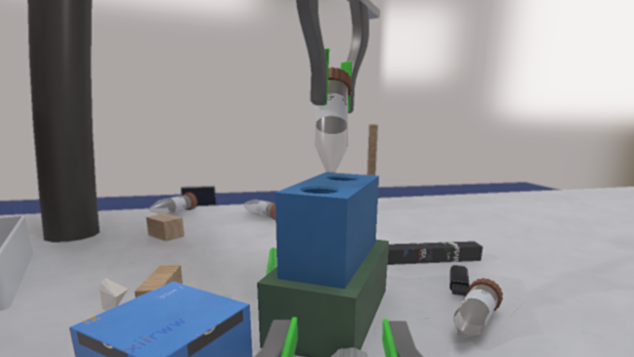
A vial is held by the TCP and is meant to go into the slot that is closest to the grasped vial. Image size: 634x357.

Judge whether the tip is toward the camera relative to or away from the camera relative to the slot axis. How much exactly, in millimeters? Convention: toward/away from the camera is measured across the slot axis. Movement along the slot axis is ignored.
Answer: Can't tell exactly from this view: somewhere between 1.0 mm toward and 13.0 mm away. I'd look again from closer, or from another side.

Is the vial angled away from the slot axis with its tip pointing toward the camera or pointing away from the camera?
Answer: Toward

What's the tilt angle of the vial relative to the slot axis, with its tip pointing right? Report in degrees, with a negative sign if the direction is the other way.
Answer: -1

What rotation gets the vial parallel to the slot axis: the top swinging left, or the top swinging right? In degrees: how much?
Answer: Left, 1°
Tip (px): (330, 172)
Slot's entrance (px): (320, 189)
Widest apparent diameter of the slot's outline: 36 px
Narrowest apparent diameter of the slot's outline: 7 px
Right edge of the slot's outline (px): (338, 189)
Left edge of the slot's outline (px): (301, 189)
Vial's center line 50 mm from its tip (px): (332, 102)
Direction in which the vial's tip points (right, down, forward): [-0.01, 0.95, -0.30]
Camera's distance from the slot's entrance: 22.7 cm
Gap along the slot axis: 9.3 mm
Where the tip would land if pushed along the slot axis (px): (330, 187)
